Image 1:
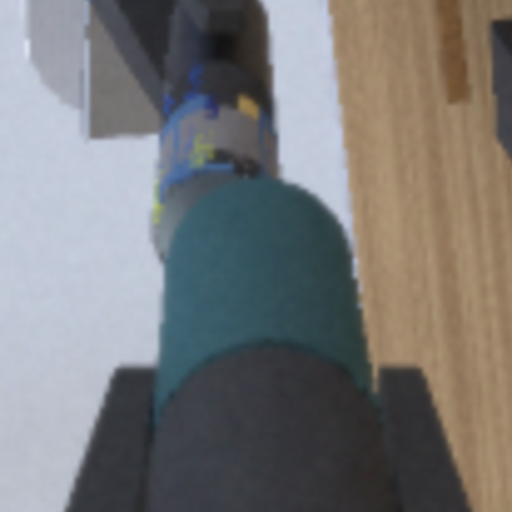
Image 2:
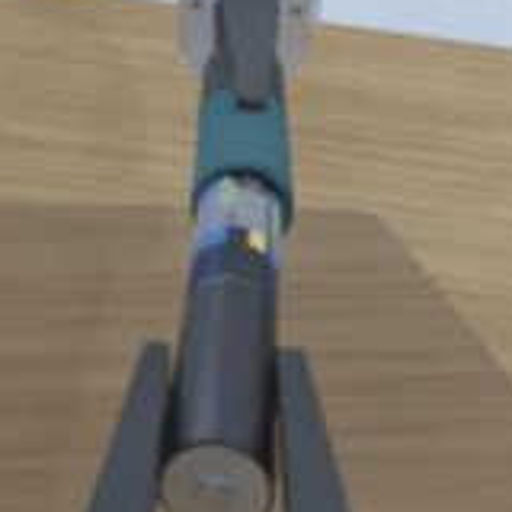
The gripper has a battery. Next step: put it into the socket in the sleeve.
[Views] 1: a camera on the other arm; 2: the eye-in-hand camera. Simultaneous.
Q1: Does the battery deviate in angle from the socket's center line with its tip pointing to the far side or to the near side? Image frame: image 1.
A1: far side
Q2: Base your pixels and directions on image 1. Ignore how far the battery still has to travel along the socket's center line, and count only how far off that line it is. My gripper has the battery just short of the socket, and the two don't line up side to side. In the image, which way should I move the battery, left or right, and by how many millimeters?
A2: Right, 5.4 mm
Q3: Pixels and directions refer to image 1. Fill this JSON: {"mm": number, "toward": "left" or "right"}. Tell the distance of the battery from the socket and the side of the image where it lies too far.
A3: {"mm": 5.4, "toward": "left"}
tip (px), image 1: (217, 230)
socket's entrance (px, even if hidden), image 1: (259, 270)
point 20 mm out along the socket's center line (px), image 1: (255, 193)
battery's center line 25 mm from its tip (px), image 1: (218, 137)
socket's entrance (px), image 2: (242, 209)
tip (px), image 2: (239, 212)
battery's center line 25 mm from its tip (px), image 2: (232, 295)
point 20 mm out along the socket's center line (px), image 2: (242, 270)
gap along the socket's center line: 8.4 mm
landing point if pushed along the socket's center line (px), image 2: (239, 188)
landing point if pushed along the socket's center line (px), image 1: (217, 264)
